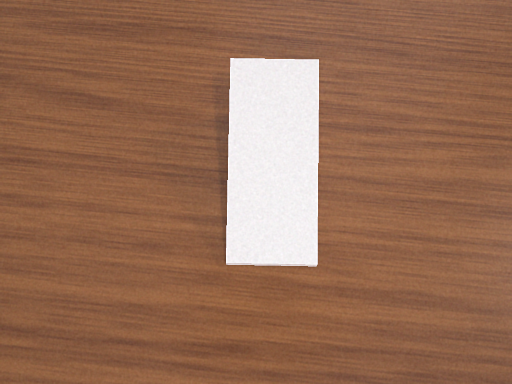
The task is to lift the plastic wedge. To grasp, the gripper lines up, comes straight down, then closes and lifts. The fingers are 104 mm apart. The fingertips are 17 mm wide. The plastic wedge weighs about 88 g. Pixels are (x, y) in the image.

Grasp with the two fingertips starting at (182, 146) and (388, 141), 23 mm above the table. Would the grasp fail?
No
